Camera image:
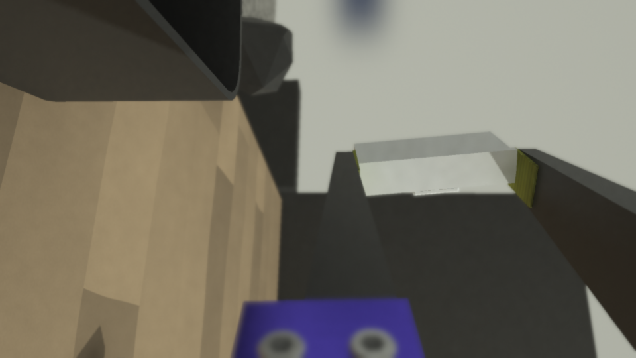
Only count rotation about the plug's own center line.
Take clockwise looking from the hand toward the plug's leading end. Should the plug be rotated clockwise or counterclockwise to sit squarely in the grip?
Clockwise
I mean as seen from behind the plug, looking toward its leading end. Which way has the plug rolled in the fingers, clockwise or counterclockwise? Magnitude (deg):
Counterclockwise, 4°
